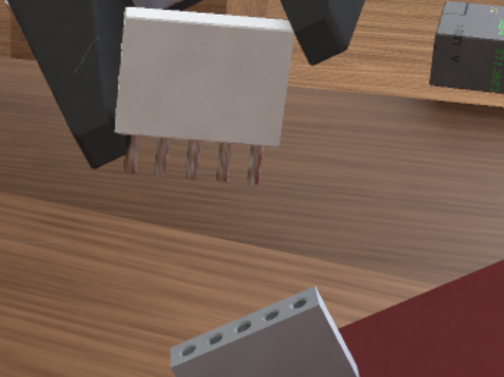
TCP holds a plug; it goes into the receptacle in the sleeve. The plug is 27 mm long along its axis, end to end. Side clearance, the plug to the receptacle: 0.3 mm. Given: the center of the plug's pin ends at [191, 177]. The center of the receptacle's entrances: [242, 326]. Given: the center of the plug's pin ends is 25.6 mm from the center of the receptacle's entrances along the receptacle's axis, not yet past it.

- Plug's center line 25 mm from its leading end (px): [207, 31]
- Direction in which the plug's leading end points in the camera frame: [-0.07, 0.94, 0.34]
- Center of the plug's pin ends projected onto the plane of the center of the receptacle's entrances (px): [258, 301]
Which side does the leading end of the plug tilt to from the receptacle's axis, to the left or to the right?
Left
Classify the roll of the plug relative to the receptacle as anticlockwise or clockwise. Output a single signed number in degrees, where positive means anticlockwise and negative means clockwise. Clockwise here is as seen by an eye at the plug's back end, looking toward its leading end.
1
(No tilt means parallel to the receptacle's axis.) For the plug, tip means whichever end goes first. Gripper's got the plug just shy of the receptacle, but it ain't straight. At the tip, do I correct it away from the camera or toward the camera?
Toward
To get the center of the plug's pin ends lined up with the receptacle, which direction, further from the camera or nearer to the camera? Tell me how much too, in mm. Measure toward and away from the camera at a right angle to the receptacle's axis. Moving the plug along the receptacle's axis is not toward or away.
Nearer, 5.4 mm
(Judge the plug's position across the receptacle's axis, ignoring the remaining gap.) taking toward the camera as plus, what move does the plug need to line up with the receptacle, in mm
+5.4 mm
